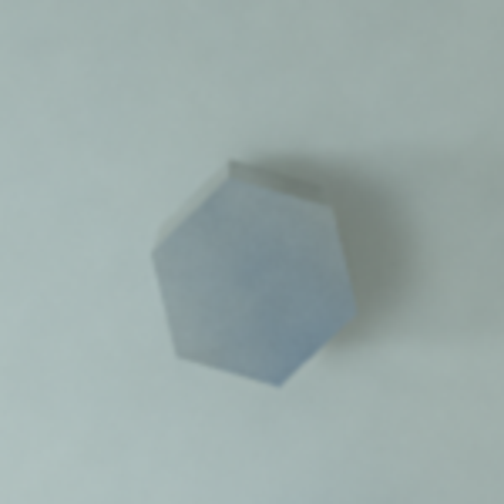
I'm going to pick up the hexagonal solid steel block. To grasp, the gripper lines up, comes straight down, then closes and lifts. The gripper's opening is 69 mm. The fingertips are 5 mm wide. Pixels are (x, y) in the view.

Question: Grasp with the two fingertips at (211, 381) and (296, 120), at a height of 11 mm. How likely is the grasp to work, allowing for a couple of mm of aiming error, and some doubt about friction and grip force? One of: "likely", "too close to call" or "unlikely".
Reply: likely
